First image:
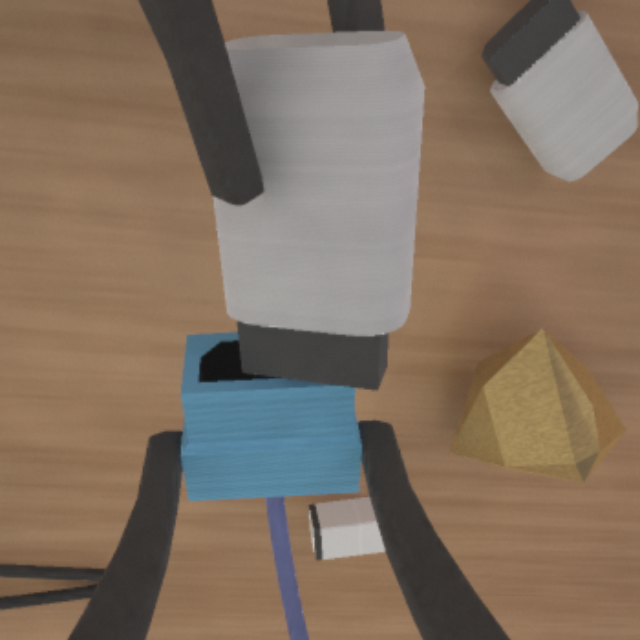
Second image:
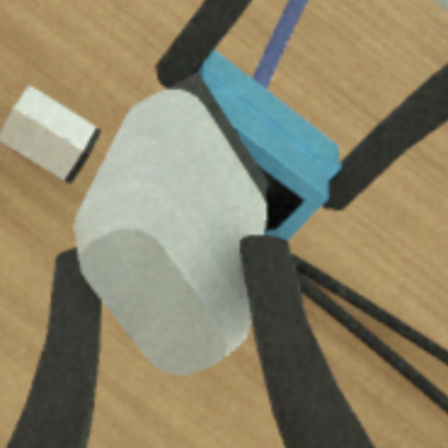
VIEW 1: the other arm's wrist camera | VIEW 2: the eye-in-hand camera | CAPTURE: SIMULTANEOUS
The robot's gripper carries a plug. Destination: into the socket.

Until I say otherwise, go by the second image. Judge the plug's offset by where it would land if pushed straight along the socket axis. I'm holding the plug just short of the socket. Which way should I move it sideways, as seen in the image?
Right.
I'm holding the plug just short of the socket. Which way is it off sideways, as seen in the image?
Left.
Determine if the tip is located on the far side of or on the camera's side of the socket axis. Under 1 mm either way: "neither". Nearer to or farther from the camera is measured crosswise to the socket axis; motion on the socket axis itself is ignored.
Camera's side
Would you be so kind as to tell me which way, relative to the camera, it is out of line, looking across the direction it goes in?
Toward the camera
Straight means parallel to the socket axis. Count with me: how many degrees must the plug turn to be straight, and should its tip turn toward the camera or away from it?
4.3 degrees, away from the camera.
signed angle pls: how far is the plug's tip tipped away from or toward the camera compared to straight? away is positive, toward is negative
-4.3°
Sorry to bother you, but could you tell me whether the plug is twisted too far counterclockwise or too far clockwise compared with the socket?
Clockwise
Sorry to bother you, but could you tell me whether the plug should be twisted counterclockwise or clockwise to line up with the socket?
Counterclockwise
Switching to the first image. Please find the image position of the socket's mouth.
(266, 358)
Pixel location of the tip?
(318, 363)
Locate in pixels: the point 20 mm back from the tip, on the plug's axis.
(314, 248)
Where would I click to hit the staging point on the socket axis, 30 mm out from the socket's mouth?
(257, 184)
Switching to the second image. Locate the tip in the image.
(204, 143)
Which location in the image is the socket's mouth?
(231, 185)
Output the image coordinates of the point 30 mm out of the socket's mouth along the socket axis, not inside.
(213, 271)
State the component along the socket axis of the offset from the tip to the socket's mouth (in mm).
1
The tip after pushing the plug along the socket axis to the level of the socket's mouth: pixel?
(204, 141)
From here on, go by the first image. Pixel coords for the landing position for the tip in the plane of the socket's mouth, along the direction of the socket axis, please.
(318, 367)
